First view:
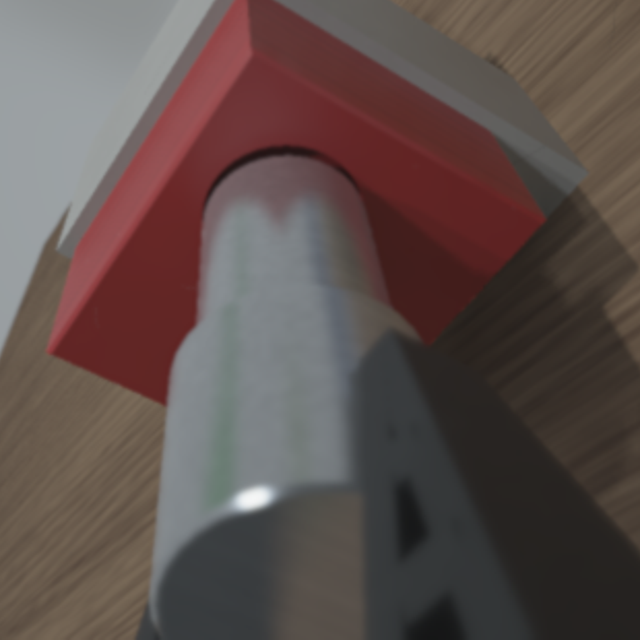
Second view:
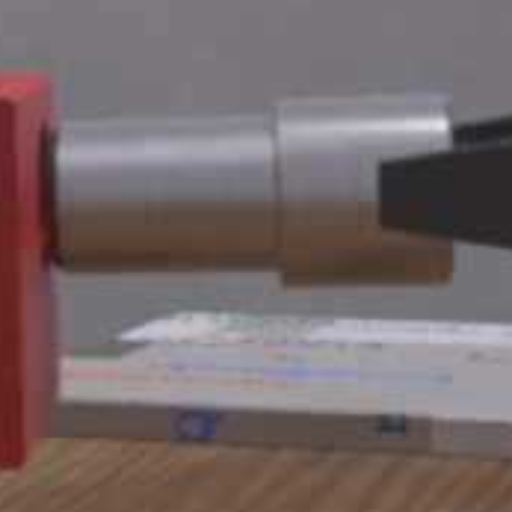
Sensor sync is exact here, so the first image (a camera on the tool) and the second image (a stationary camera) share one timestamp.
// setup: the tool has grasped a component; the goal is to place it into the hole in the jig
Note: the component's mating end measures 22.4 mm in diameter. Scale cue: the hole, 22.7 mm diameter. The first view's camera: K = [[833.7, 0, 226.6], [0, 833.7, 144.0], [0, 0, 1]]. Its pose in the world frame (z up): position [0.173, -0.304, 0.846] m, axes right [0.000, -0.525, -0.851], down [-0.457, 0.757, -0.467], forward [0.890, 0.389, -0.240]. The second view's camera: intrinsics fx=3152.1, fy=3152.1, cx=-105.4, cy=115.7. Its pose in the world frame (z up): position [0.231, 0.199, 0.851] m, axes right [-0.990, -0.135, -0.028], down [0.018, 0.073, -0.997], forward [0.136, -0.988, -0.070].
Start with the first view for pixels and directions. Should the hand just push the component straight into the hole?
Yes. It's lined up and straight, so slide it straight in.

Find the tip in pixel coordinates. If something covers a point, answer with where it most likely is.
(283,220)

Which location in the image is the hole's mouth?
(283,216)

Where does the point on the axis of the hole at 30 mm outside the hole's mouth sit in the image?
(299,364)

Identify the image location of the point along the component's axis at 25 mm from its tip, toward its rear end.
(295,339)

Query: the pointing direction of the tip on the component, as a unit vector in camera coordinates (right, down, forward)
[0.01, -0.46, 0.89]

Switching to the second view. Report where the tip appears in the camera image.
(50,199)

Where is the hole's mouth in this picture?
(45,198)

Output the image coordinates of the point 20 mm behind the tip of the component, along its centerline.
(189,196)

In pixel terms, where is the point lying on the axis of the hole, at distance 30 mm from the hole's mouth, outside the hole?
(253,195)

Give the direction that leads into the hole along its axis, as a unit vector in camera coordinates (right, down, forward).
[-0.99, 0.02, 0.14]

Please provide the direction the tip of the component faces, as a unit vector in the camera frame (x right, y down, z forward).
[-0.99, 0.03, 0.14]

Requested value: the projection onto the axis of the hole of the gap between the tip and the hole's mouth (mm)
0.8

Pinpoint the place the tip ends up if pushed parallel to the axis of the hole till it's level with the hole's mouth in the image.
(45,199)

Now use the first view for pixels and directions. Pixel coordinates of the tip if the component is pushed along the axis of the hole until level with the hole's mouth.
(283,217)
